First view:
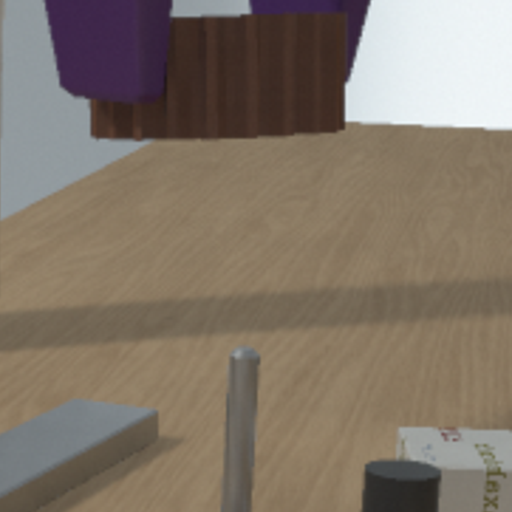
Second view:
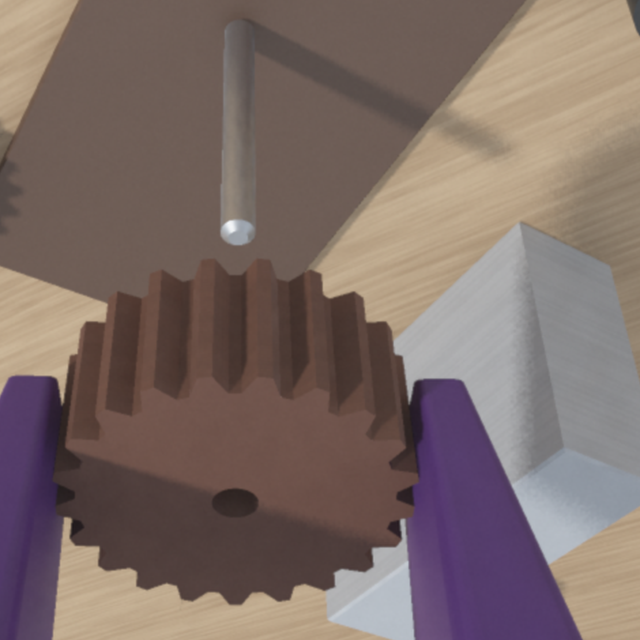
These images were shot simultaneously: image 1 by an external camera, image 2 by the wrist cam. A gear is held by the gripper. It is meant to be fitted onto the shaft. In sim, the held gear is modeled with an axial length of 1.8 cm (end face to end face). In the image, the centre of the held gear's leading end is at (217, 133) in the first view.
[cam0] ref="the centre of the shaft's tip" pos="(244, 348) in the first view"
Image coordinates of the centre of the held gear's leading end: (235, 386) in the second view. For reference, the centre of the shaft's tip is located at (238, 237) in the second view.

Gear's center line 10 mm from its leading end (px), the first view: (216, 69)
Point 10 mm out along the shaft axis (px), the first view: (248, 287)
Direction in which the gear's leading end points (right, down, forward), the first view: [0.03, 0.97, 0.25]
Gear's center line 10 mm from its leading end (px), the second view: (235, 448)
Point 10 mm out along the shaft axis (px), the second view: (237, 288)
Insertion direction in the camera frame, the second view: [0.01, -0.79, 0.62]
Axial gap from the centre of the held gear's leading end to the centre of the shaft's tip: 33.7 mm
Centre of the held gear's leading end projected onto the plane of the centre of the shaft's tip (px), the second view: (237, 196)
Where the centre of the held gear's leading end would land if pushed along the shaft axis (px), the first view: (207, 340)
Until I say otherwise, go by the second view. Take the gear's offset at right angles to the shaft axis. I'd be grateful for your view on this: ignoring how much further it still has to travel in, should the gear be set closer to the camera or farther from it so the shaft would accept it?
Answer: farther
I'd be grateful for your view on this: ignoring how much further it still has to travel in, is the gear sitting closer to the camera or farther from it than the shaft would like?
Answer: closer
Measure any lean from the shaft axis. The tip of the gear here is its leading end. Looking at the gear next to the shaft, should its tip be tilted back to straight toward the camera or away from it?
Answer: Its tip should be tilted back toward the camera.
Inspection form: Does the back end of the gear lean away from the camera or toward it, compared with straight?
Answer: The back end leans 5° toward the camera.
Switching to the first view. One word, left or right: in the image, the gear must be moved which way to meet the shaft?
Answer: right
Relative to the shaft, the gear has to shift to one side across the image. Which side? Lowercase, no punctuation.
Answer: right
